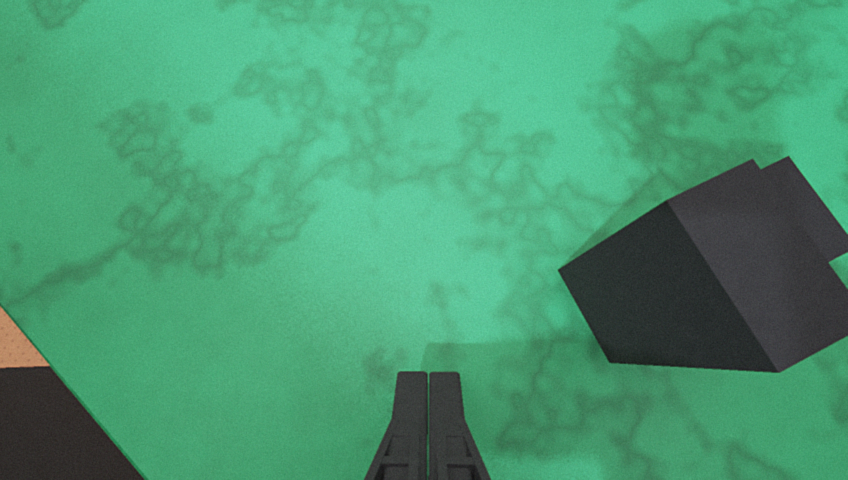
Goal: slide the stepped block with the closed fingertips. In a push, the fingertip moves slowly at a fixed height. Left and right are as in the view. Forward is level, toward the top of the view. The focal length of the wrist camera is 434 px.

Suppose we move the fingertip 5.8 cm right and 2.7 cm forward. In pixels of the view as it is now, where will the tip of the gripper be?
[612, 303]

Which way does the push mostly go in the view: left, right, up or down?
right

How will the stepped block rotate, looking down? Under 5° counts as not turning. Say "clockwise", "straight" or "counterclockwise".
straight
